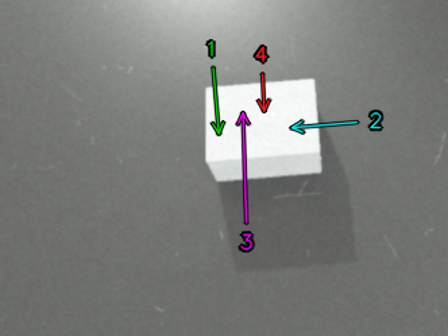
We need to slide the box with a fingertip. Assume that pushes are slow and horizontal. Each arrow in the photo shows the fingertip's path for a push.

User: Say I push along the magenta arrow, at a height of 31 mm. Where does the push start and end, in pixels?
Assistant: From [246, 222] to [242, 113]

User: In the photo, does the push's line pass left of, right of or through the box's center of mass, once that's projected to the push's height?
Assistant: Left of it

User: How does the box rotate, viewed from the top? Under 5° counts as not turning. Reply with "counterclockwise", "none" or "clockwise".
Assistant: clockwise
